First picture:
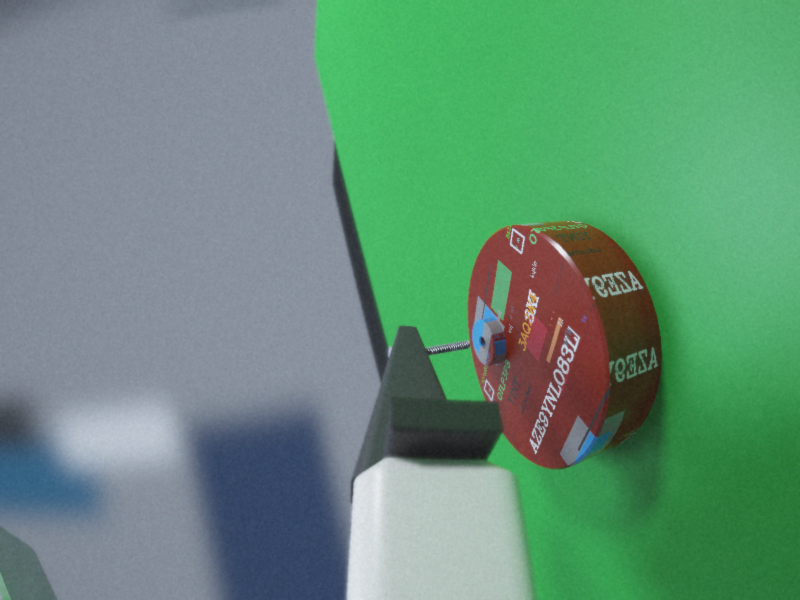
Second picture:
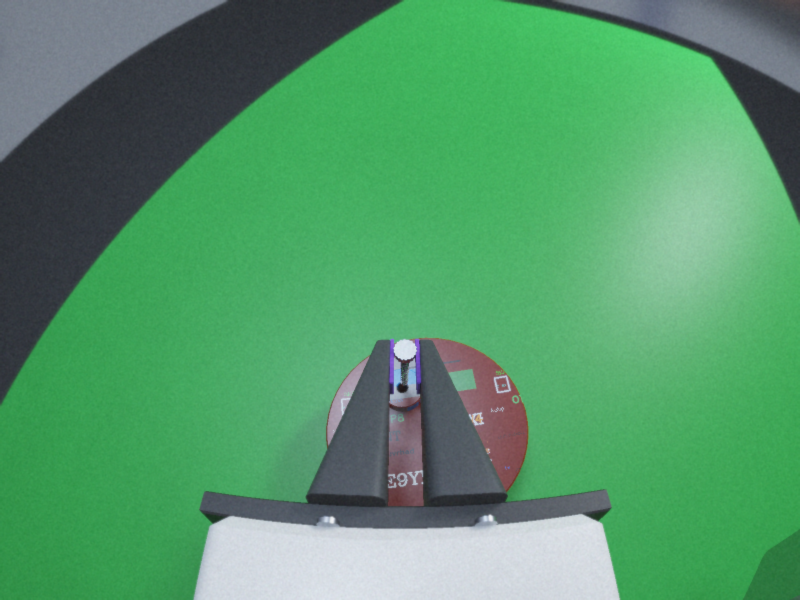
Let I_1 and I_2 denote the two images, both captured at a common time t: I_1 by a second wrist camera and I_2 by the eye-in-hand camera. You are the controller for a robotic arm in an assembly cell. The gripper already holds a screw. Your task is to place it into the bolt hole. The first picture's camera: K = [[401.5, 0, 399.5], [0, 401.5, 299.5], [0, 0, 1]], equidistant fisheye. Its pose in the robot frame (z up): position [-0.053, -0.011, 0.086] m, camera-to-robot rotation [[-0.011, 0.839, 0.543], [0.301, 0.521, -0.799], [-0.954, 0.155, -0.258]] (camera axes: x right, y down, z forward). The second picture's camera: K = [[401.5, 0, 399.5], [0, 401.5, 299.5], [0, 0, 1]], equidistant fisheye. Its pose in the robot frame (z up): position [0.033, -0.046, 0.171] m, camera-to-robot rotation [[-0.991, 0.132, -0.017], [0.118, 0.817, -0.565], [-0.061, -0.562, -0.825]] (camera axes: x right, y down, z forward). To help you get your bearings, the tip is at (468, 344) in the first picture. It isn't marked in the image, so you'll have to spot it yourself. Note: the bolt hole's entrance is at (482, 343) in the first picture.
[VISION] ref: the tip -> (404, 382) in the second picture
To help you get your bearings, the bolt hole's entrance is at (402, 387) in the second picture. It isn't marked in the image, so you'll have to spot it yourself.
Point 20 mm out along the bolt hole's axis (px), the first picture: (429, 354)
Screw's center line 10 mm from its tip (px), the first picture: (441, 349)
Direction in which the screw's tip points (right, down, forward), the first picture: [0.95, -0.11, 0.30]
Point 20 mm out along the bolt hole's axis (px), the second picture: (399, 366)
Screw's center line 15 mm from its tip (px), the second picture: (404, 365)
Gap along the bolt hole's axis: 6 mm
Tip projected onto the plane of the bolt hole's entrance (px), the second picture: (405, 387)
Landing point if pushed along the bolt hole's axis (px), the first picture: (483, 341)
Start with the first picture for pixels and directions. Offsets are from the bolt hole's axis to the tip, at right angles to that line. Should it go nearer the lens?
No
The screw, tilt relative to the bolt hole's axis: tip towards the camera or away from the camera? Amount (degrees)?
3 degrees away
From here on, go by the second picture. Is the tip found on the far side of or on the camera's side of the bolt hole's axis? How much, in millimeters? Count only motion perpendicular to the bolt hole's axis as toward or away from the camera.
0 mm
